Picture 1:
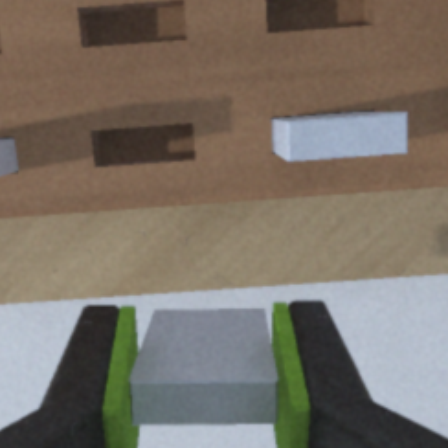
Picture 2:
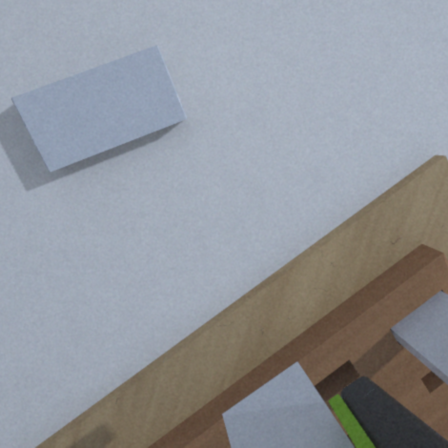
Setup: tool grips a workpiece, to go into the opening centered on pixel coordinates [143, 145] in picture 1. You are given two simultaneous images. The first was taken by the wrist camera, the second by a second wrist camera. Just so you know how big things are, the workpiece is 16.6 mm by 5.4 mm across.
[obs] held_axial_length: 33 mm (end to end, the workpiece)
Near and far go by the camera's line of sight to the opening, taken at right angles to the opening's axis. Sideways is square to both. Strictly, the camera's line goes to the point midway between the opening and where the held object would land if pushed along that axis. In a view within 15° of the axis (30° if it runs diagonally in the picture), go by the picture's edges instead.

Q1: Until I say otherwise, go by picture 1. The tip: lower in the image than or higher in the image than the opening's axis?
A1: Lower

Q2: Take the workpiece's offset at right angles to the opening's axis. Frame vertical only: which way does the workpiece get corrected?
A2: Toward the top

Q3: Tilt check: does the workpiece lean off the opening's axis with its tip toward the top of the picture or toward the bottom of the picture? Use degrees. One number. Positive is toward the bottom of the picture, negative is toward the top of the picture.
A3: 0

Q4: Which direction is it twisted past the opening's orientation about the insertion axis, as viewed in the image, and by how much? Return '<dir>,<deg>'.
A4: clockwise,3

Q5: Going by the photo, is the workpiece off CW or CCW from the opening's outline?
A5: It's off 3° CW.

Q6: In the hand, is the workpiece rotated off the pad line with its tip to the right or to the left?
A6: Right

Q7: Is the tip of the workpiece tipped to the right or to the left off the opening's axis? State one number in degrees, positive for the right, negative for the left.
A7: 1

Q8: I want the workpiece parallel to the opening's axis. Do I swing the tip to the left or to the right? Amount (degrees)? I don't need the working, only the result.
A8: 1° left
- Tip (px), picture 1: (209, 325)
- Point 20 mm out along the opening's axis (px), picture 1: (131, 151)
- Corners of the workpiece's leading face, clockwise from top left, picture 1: (154, 309), (264, 307), (264, 342), (155, 343)
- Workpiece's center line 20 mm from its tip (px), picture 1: (206, 367)
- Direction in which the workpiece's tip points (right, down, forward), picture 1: [0.03, -0.29, 0.96]
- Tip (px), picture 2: (266, 396)
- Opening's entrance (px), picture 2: (328, 387)
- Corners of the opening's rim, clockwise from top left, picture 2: (295, 400), (349, 359), (360, 375), (307, 415)
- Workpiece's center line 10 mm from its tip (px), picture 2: (284, 434)
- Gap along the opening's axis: 22.1 mm
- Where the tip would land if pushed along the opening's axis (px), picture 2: (242, 338)
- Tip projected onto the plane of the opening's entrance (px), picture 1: (210, 293)
